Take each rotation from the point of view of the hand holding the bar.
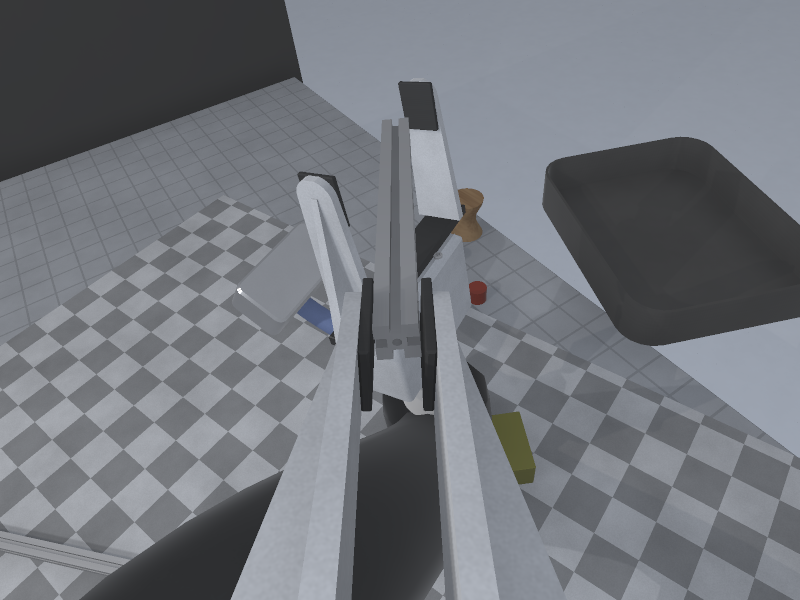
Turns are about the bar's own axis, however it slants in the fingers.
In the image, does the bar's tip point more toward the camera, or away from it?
Away
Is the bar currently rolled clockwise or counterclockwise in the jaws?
Counterclockwise
